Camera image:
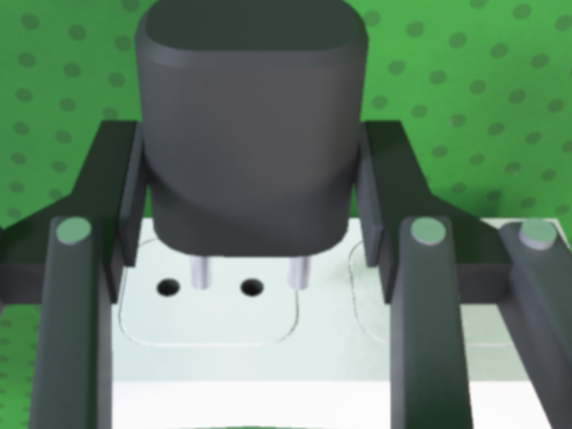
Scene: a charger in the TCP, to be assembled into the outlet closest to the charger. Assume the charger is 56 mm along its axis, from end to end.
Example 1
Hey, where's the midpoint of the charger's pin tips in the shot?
(250, 284)

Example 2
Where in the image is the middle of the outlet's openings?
(210, 287)

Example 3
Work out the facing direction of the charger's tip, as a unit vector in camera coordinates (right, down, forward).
[0.00, 0.80, 0.60]

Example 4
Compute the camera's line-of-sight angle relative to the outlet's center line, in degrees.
39

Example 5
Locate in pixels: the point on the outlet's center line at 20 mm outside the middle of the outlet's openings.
(206, 225)

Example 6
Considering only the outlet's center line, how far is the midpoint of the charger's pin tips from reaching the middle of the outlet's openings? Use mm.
18.0 mm

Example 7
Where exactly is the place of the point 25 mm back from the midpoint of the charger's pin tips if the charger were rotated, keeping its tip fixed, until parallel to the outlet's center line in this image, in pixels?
(250, 191)

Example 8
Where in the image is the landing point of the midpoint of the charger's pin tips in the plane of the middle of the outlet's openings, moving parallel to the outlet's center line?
(250, 338)

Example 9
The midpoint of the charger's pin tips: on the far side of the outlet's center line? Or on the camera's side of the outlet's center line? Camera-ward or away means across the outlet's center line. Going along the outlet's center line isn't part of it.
Camera's side

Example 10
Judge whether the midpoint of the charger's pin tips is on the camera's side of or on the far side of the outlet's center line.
Camera's side

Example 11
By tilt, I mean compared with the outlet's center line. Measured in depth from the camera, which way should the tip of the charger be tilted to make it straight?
Away from the camera

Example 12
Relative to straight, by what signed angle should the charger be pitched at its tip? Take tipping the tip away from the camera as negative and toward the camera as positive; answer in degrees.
-5°

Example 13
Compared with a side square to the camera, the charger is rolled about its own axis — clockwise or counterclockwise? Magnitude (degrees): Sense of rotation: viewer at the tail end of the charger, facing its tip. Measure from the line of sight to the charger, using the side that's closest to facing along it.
0°

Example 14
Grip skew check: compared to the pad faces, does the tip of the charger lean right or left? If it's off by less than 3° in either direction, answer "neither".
neither

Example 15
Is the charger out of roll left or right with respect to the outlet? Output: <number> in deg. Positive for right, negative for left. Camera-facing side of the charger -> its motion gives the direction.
0
